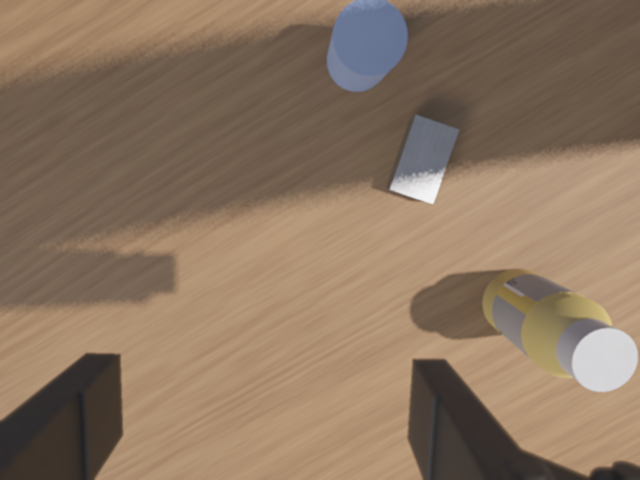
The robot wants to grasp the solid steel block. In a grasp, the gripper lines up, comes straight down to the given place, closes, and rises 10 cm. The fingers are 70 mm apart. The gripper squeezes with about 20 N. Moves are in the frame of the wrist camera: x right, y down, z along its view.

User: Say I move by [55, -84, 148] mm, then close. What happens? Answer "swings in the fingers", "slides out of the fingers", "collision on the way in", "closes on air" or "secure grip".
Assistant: secure grip

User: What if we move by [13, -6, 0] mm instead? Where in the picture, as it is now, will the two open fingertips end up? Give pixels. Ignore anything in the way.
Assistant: [177, 371] and [462, 375]

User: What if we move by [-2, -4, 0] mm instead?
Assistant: [112, 379] and [399, 383]

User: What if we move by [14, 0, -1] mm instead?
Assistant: [177, 396] and [466, 400]

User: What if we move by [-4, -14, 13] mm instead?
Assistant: [128, 326] and [388, 331]

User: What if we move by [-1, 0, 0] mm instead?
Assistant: [116, 394] and [404, 398]

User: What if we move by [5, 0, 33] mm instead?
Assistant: [181, 361] and [406, 365]
